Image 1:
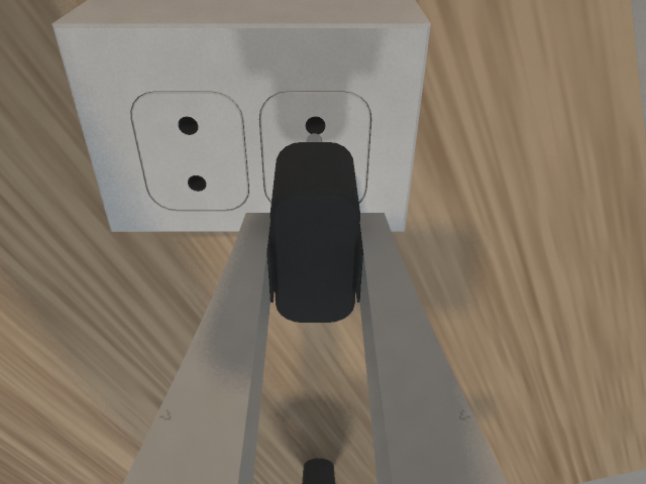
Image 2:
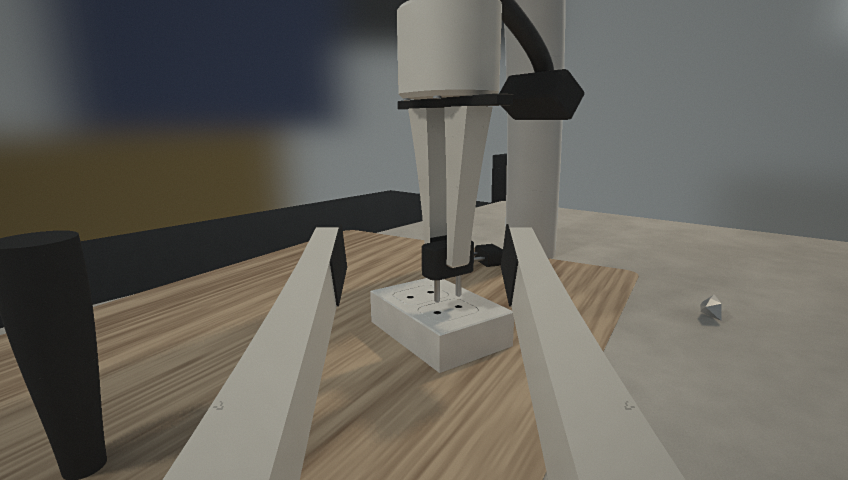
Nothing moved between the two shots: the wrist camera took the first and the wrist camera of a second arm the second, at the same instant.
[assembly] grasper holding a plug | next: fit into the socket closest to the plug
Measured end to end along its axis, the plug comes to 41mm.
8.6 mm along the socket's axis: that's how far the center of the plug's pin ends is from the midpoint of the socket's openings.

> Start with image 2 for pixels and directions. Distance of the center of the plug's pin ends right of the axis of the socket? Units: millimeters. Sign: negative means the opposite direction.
-0.3

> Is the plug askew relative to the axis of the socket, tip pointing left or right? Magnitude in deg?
0°

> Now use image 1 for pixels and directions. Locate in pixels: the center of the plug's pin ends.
(314, 170)

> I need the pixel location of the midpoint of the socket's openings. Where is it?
(315, 155)

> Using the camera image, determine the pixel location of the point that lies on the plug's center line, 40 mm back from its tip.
(315, 262)

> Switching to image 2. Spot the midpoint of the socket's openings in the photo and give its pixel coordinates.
(448, 309)

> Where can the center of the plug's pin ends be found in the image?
(447, 298)

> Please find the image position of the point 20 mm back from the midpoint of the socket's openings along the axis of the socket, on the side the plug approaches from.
(448, 283)

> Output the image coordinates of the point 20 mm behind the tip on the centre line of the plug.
(448, 271)

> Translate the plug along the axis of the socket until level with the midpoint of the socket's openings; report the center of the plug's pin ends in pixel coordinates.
(447, 309)

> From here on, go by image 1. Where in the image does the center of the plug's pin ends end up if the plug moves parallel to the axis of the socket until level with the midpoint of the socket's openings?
(314, 156)
